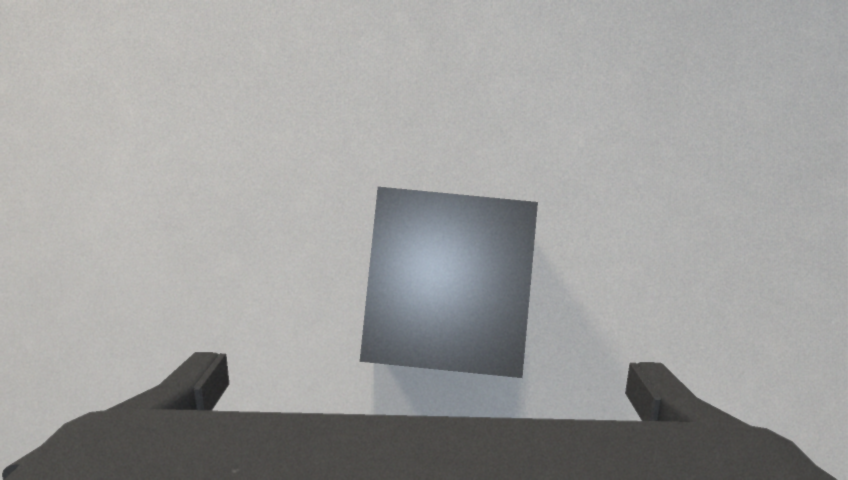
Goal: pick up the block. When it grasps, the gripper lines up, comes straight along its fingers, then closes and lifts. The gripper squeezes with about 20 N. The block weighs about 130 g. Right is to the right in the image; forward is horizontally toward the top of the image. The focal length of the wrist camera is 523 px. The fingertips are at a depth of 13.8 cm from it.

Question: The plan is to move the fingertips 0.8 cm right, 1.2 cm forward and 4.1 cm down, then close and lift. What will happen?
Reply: It's held firmly, and lifts cleanly.

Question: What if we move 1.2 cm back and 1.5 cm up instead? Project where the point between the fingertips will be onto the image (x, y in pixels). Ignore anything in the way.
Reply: [426, 438]

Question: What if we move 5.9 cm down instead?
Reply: [427, 341]

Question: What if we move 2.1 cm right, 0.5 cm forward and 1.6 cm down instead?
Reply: [498, 344]

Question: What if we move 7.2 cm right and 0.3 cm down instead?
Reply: [694, 371]

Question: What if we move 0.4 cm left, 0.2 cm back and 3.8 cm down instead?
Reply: [416, 357]

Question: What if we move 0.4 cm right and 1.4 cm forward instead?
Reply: [443, 318]

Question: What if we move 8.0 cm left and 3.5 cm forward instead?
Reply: [127, 241]
